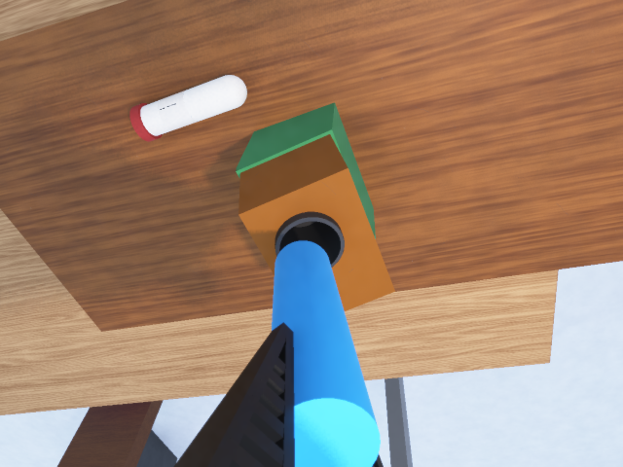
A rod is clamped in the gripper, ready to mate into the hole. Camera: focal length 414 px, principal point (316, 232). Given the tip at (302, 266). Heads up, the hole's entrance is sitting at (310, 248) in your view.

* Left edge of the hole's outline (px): (280, 254)
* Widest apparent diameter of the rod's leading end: 55 px
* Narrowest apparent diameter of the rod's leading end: 51 px
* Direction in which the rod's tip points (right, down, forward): [-0.08, -0.30, 0.95]
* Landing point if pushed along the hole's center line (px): (299, 249)
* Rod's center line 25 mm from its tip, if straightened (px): (308, 298)
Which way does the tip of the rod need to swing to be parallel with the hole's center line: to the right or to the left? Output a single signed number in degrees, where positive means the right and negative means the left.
-1
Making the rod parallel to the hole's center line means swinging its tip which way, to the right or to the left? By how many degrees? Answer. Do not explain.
1° left
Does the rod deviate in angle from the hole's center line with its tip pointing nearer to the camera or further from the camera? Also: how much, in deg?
14° further
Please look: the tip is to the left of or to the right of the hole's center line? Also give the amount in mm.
6 mm left
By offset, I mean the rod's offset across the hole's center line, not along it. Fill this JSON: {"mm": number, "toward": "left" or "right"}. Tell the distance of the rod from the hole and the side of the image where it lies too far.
{"mm": 6, "toward": "left"}
